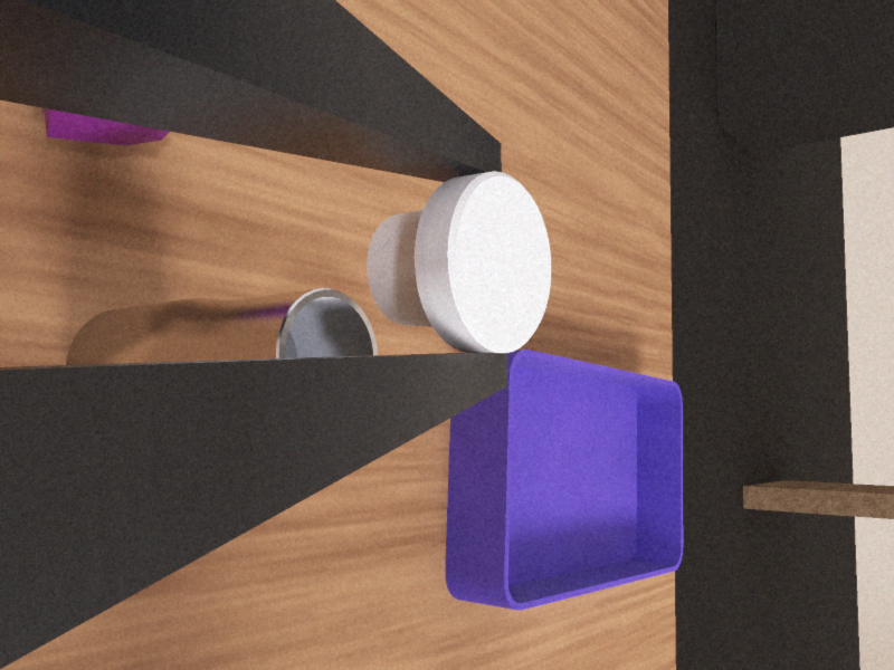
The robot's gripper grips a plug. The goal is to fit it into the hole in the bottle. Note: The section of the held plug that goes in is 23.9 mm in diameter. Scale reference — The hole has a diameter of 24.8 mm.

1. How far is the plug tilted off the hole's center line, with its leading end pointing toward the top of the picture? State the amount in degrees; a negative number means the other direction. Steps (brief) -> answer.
Leading end at (405, 270)
20 mm back along its center line: (485, 264)
If it were straight, that would be at (486, 258)
The difference has a component of 5.1 px toward the bottom of the picture
At about 5.33 px/mm, that's 5.1 / 5.33 = 1.0 mm
Its tail end leans asin(1.0 / 20) = 3° that way, so its leading end points toward the top of the picture
Final answer: 3
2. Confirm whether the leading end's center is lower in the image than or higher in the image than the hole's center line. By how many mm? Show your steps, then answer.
Leading end at (405, 270), hole at (331, 357)
Gap along the axis ≈ 12.2 mm
Pushed straight in, it lands at (361, 276)
Its miss has a component of 78.4 px toward the top of the picture
Scale that way ≈ 4.83 px/mm
Offset = 78.4 / 4.83 = 16.2 mm
Final answer: Higher, 16.2 mm
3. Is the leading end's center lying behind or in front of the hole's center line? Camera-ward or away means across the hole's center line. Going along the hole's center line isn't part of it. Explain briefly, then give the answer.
Leading end at (405, 270), hole at (331, 357)
Gap along the axis ≈ 12.2 mm
Pushed straight in, it lands at (361, 276)
Its miss has a component of 38.1 px away from the viewer
Scale that way ≈ 3.41 px/mm
Offset = 38.1 / 3.41 = 11.2 mm
Final answer: Behind
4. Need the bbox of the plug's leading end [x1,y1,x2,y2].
[366, 214, 439, 325]
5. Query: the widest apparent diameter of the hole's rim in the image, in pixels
122 px
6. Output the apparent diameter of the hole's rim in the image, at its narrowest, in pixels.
88 px
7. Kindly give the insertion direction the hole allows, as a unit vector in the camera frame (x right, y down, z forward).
[-0.80, 0.05, 0.60]
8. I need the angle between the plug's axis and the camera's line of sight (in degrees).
49 degrees
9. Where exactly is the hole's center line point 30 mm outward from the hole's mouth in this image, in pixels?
(449, 351)
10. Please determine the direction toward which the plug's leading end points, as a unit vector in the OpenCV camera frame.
[-0.79, 0.01, 0.61]
